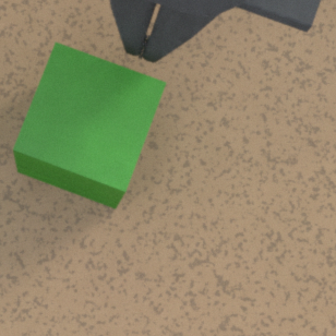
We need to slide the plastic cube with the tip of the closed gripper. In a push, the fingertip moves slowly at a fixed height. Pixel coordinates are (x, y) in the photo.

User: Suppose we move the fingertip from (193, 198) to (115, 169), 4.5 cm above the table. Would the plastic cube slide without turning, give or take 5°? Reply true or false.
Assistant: false

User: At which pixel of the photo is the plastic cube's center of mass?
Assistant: (87, 130)

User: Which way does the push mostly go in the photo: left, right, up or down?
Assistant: left
